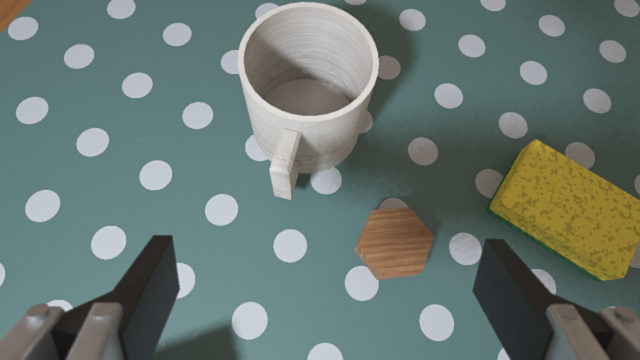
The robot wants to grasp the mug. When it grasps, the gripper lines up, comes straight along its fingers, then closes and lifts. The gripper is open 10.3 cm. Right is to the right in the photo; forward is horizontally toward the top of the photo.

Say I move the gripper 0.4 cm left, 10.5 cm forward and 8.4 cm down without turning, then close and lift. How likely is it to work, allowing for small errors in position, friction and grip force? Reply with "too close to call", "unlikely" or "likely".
likely
